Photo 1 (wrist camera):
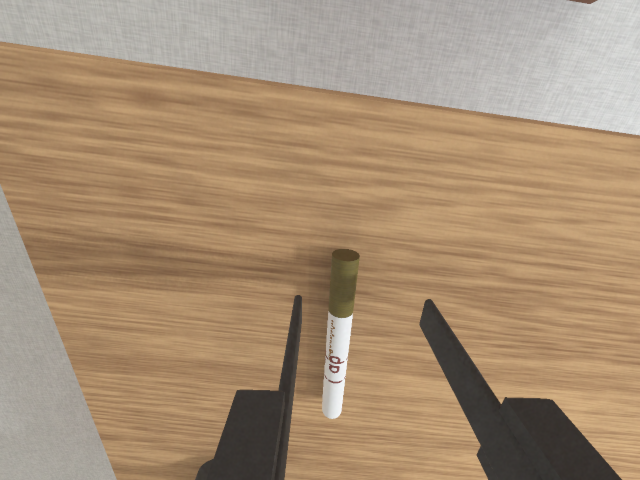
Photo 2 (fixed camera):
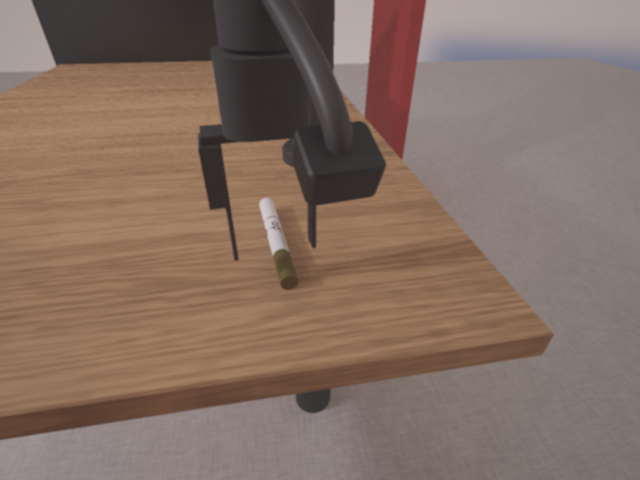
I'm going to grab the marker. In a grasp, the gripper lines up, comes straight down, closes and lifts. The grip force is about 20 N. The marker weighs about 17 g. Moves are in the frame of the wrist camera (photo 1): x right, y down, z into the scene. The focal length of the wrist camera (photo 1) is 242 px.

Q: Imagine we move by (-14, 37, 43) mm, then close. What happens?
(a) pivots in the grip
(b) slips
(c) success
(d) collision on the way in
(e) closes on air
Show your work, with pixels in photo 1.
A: Open fingertips: (287, 343) and (376, 345)
Their height above the table: 7 mm
Way in: clear.
The fingers overlap it by 9 mm from their tips.
Width at the pads: 15 mm
Once gripped, the pads press on it head-on.
Weight: about 17 g
Center of mass: (337, 343), 2 mm horizontally from the middle of where it's gripped
The pads can hold that.
Answer: c
